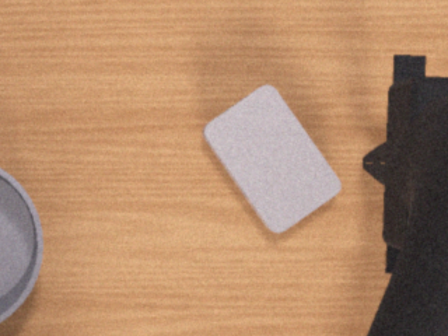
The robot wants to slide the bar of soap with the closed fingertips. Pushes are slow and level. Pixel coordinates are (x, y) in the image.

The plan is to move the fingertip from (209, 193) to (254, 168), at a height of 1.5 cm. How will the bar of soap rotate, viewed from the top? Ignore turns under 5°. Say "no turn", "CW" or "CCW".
no turn
